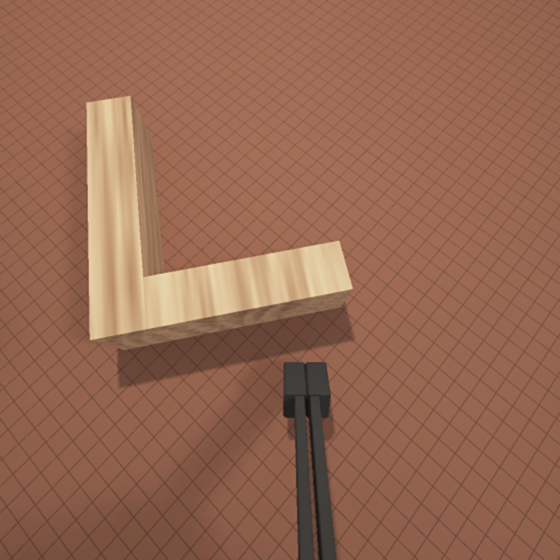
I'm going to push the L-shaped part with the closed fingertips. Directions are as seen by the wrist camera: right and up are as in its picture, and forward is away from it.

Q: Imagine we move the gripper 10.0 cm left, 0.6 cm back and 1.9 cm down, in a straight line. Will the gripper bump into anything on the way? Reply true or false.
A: false
